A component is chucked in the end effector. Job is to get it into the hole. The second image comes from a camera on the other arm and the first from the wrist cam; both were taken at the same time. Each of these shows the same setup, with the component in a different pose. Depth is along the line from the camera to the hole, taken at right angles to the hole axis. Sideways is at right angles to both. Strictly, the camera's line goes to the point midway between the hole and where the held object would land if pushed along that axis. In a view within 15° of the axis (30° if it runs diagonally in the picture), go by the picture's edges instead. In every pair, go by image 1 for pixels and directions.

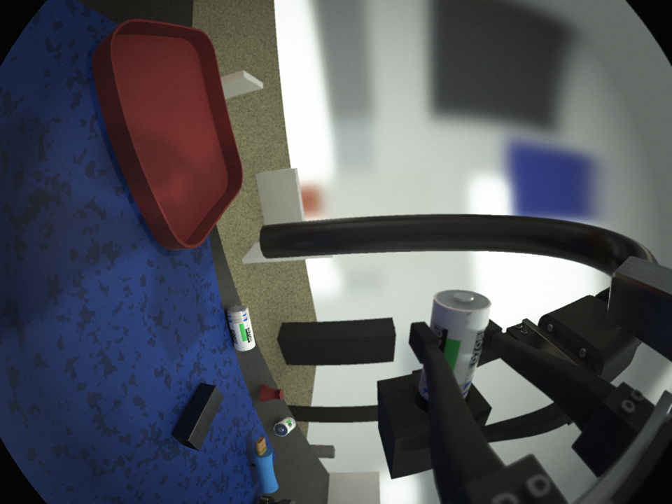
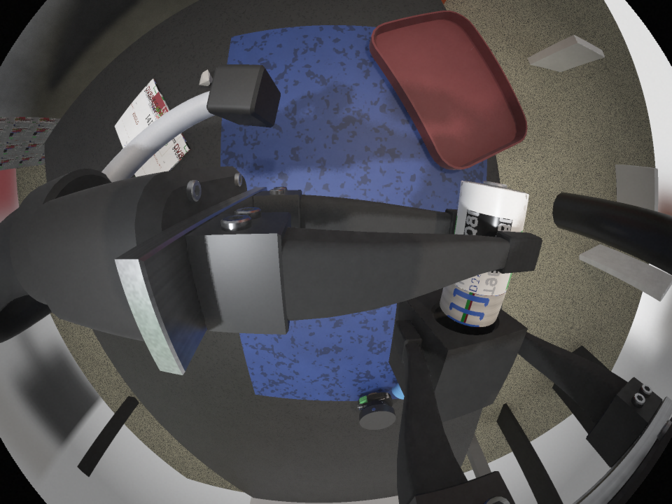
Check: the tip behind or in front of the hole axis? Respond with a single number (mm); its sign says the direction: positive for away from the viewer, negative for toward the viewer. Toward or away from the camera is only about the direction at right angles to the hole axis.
0

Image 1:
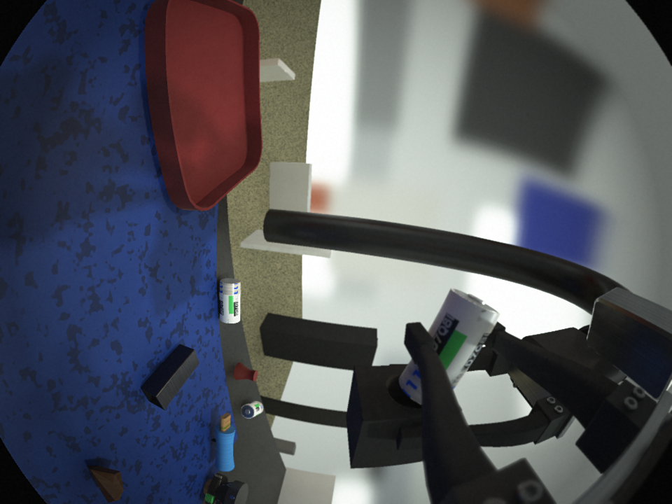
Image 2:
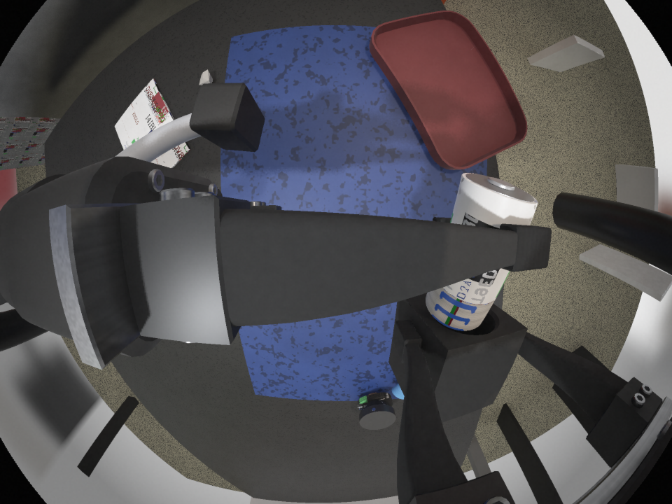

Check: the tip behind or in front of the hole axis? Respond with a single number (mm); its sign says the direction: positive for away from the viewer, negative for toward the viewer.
-6

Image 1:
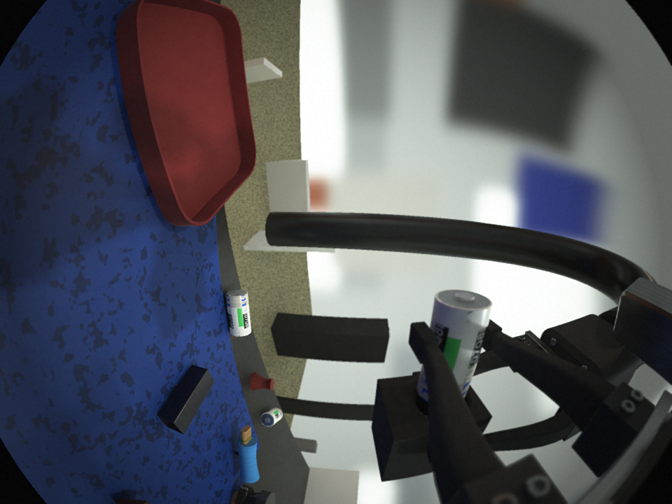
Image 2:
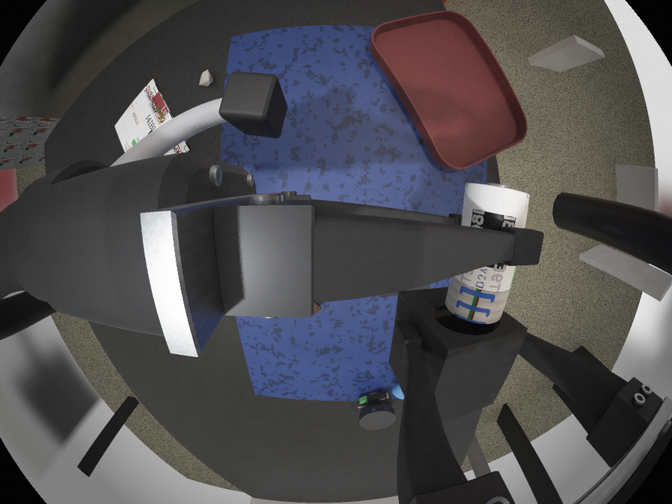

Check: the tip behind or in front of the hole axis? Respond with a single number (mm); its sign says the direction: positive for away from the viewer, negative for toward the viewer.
3

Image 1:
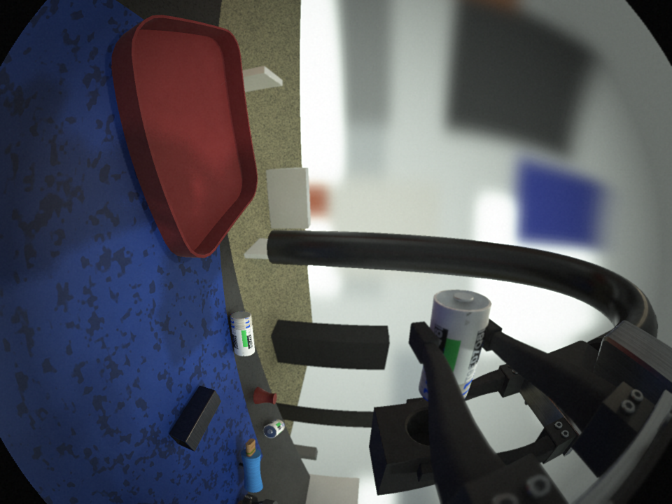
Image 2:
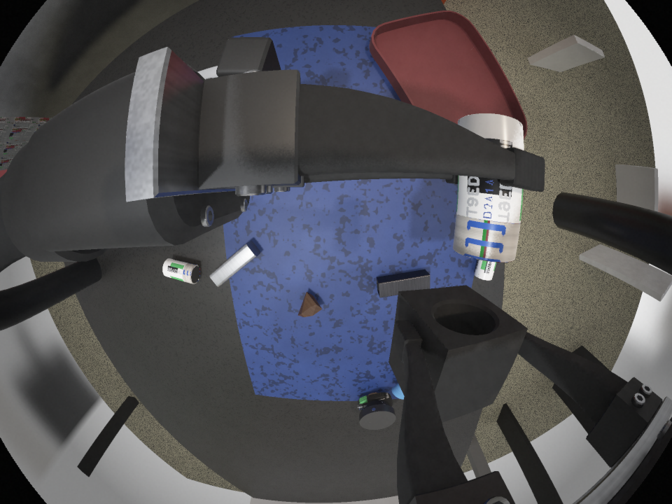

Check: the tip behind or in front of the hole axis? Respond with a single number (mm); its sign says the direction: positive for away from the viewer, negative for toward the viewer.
2

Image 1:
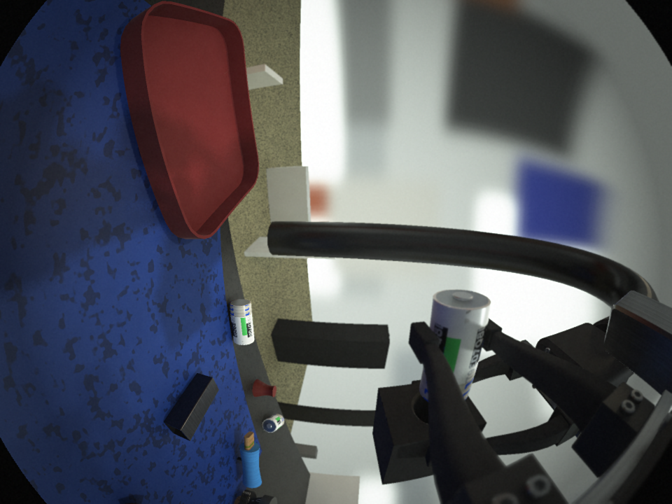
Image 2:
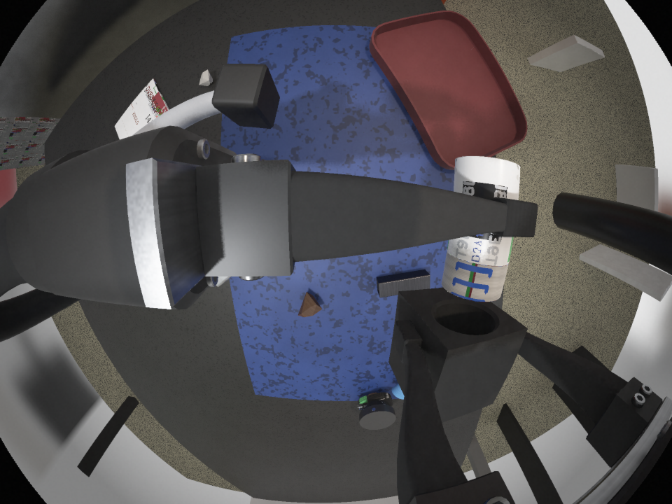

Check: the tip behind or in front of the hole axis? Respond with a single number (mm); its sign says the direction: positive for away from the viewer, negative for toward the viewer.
0

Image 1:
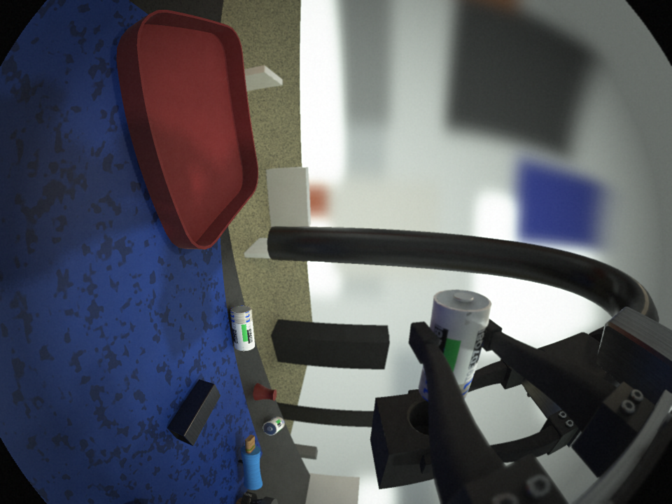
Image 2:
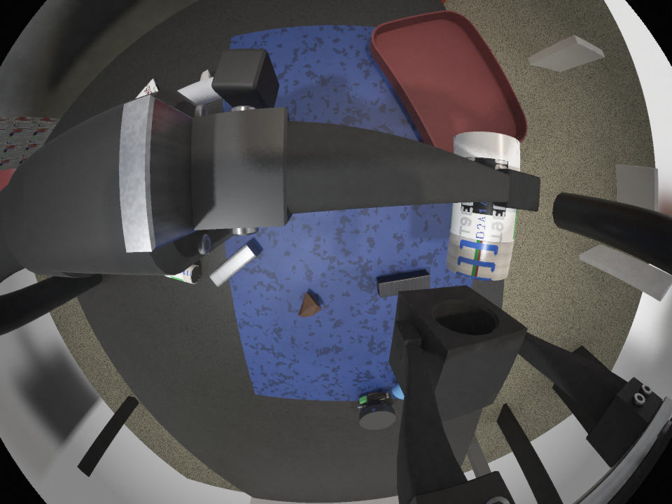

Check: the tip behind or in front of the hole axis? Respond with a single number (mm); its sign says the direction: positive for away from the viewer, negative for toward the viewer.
0
